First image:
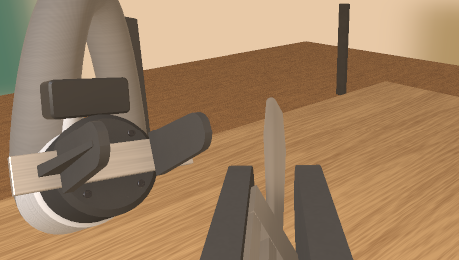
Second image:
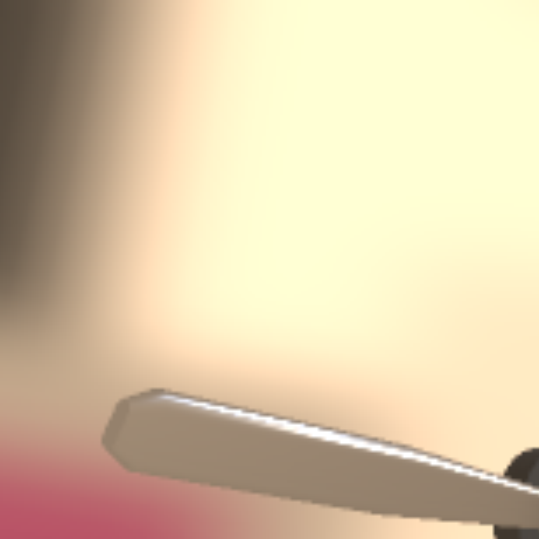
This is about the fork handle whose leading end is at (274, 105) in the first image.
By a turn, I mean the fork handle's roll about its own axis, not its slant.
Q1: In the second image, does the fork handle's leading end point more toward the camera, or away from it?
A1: toward
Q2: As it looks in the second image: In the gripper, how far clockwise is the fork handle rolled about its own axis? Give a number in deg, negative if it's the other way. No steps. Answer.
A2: 28
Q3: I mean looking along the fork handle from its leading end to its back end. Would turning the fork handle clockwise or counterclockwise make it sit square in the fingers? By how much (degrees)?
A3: 28° counterclockwise
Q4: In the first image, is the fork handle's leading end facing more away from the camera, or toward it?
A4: away
